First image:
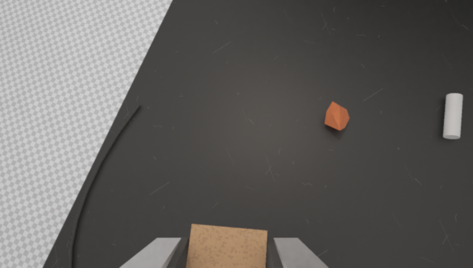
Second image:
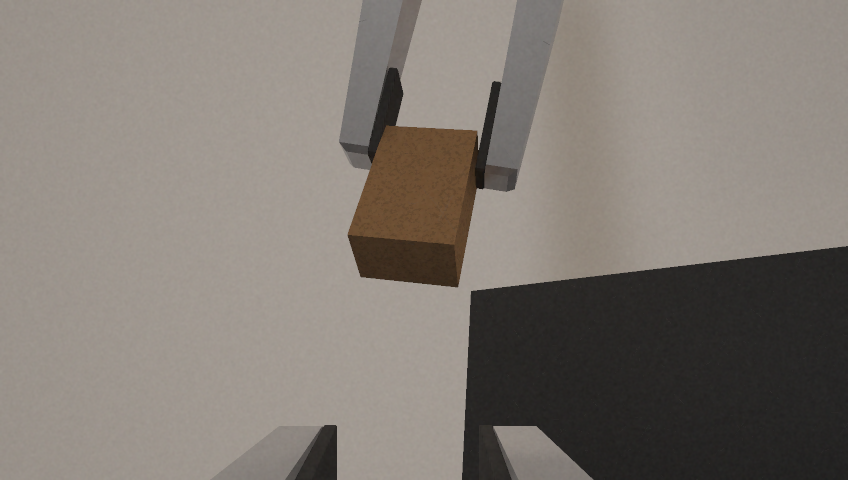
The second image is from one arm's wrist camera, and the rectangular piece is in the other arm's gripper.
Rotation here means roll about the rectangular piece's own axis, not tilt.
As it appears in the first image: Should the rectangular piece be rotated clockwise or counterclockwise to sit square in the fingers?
counterclockwise

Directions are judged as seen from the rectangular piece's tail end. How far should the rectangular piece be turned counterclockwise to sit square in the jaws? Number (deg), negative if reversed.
5

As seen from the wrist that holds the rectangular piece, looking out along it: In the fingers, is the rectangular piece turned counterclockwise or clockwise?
clockwise

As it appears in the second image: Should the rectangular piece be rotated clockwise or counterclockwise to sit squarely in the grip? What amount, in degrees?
clockwise, 5°

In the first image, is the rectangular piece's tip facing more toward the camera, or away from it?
away
